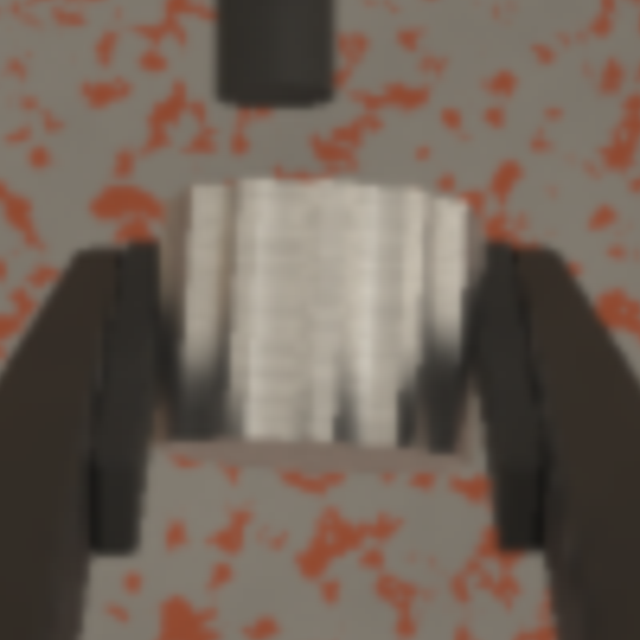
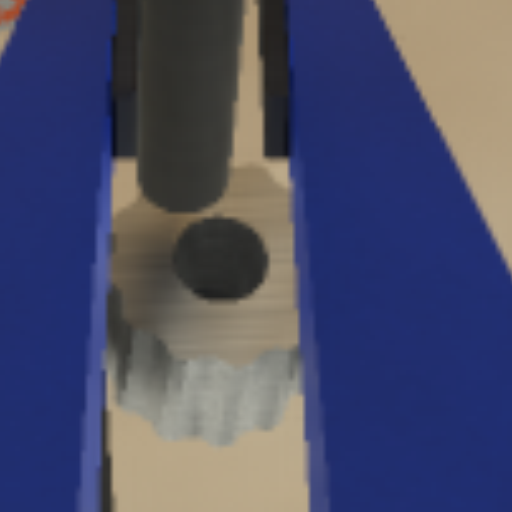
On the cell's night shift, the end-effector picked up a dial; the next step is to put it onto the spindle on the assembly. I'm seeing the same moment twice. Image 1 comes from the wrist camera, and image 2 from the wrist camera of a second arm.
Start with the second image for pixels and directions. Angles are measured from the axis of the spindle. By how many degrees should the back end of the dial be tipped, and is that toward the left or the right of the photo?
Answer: 2.9°, toward the right.
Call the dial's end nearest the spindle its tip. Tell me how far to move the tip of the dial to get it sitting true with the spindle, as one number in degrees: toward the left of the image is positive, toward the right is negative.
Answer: 2.9°
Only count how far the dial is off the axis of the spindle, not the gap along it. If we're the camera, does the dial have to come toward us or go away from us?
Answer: away from us
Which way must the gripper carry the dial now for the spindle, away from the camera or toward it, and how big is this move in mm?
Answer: Away from the camera, 3 mm.
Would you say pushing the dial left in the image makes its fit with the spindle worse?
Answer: No
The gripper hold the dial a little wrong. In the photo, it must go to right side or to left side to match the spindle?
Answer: Left side
